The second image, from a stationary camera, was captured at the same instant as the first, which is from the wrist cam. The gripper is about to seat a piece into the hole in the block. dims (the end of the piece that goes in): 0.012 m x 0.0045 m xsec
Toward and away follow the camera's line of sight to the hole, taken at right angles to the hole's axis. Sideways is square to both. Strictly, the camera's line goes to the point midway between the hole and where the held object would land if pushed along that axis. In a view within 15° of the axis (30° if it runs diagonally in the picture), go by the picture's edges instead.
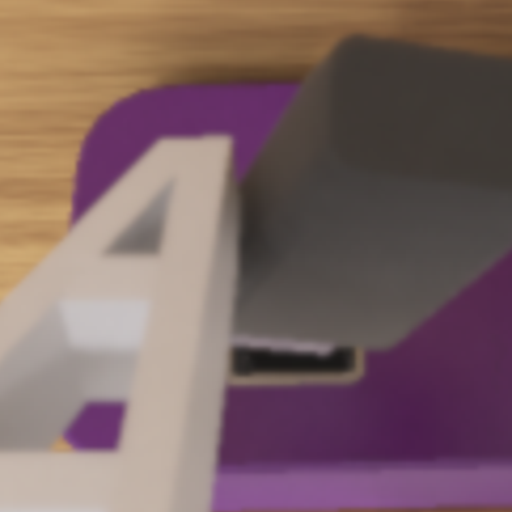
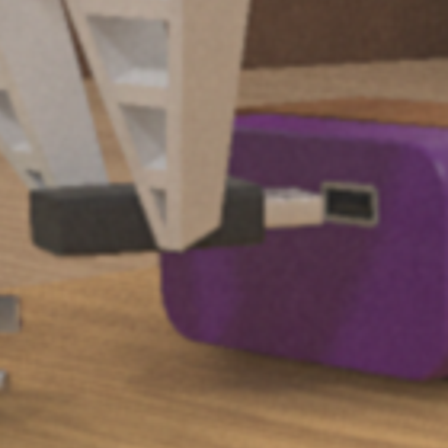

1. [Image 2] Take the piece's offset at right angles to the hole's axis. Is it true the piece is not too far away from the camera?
Yes
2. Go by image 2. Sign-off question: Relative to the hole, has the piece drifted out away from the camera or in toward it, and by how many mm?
In toward the camera, 1.5 mm
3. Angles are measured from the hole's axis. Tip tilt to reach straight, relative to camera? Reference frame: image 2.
20° away from the camera.
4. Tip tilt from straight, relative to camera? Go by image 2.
20° toward the camera.
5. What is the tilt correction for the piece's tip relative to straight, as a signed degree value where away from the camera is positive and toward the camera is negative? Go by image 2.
+20°
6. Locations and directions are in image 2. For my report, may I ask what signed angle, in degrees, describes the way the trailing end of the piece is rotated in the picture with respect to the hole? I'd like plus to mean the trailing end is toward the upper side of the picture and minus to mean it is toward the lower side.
+3°
